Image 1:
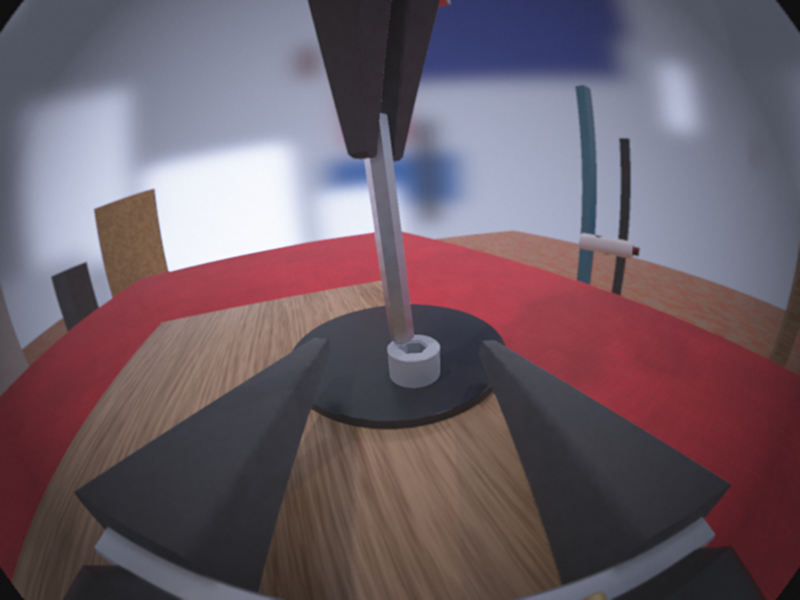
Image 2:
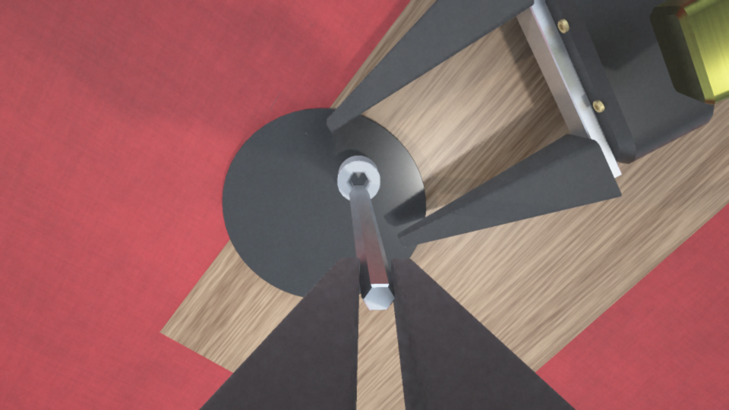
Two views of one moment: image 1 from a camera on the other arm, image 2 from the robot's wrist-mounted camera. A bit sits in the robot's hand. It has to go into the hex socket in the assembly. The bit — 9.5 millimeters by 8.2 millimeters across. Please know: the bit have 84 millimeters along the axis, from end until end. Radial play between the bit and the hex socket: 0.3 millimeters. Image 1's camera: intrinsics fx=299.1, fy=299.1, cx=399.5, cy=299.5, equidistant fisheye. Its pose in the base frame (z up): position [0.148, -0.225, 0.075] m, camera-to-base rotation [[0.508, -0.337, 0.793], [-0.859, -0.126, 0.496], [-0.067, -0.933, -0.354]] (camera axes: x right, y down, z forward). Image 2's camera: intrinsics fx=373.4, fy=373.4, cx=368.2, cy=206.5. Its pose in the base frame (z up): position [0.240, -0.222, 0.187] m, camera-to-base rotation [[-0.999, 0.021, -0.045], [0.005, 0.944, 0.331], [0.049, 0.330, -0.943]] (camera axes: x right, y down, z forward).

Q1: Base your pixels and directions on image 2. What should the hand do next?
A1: Swing the bit's back end 2.1° left and 2.4° closer to the camera, pivoting on its tip. Shift the bit 0.48 cm closer to the camera. Then push it straight in.
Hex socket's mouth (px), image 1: (413,346)
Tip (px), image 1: (402,339)
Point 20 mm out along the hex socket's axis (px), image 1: (410,298)
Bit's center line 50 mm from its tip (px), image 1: (385,210)
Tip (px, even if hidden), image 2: (359,193)
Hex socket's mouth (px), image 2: (359,182)
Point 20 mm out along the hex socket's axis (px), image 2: (360,194)
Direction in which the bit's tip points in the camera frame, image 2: [-0.09, -0.37, 0.93]
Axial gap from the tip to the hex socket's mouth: 0.21 cm
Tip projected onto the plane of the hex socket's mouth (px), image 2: (358,192)
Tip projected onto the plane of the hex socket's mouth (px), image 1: (402,344)
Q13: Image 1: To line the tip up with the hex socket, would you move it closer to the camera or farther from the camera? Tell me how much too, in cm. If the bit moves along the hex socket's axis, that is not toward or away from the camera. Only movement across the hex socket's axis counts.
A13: Closer, 0.26 cm
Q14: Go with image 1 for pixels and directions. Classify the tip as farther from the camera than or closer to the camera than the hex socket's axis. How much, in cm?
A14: Farther, 0.26 cm
